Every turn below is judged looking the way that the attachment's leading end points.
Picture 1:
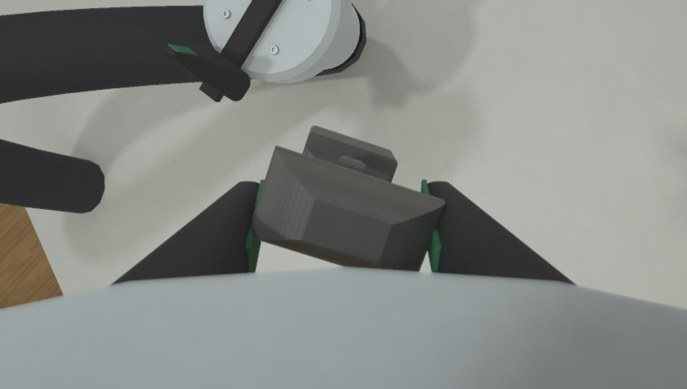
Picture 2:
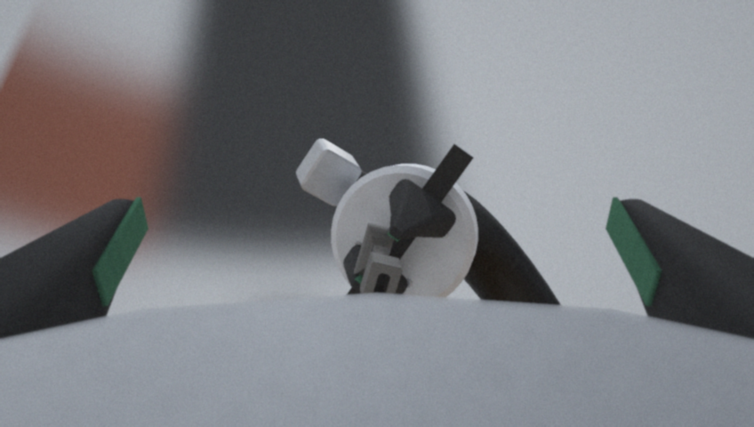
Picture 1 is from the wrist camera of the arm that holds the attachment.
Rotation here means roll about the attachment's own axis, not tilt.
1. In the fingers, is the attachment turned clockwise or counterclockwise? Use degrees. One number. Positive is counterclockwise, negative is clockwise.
-18.4
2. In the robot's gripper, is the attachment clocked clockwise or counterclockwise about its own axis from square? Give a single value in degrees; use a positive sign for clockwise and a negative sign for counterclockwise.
18.4
